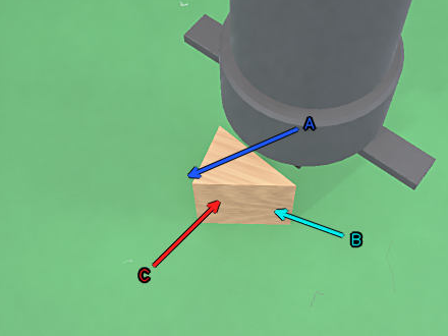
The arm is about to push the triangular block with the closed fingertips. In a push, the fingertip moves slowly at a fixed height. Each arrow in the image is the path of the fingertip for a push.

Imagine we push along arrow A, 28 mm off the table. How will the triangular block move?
It slides, and turns counterclockwise by about 40° (seen from above).
